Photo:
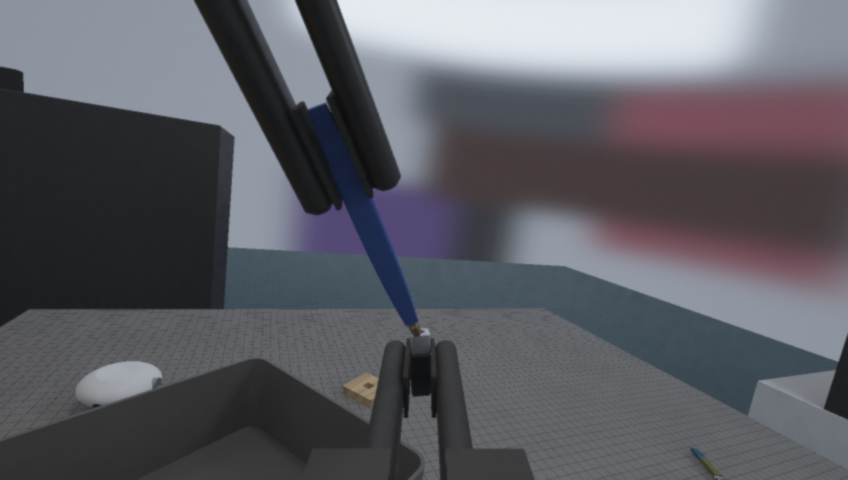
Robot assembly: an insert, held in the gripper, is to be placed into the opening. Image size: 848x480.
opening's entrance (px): (420, 331)
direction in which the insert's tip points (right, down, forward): [0.30, 0.83, 0.47]
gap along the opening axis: 3.4 mm
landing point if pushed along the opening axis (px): (417, 343)
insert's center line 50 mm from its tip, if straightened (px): (415, 181)
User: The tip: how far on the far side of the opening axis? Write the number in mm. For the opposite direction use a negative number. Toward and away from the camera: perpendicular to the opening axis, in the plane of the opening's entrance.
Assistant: -10.5
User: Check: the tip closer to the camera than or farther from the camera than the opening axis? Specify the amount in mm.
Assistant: closer, 10.5 mm
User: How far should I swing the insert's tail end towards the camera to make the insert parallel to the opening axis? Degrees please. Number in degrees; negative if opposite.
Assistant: -21
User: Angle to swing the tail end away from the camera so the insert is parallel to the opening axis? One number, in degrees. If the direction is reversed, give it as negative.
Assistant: 21
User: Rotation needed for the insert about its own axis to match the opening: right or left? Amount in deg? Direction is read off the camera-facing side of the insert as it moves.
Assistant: Hard to tell from this view: probably between 16° left and 28° right. I'd look again from closer, or from another side.
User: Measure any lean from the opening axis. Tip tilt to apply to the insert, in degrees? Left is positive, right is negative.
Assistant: +18°
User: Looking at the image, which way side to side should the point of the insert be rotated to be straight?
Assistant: Left
